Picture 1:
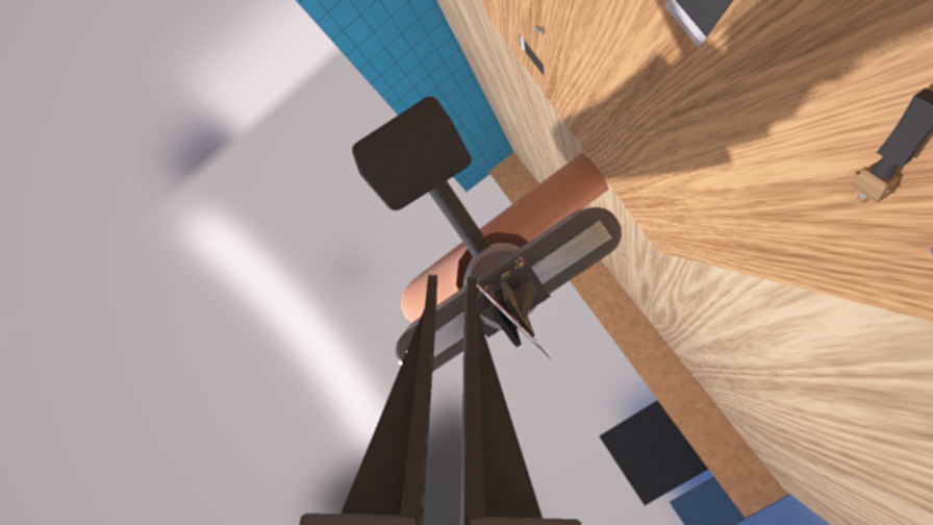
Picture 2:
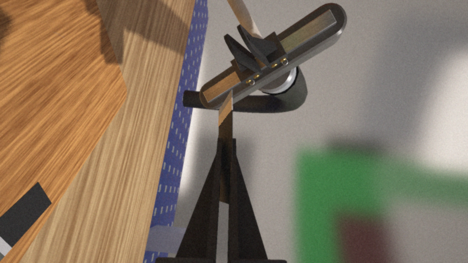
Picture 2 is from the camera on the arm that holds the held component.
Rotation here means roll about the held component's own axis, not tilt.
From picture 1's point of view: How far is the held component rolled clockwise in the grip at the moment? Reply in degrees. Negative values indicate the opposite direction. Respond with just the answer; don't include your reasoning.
-13.0
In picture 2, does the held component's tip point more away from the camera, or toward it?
Away
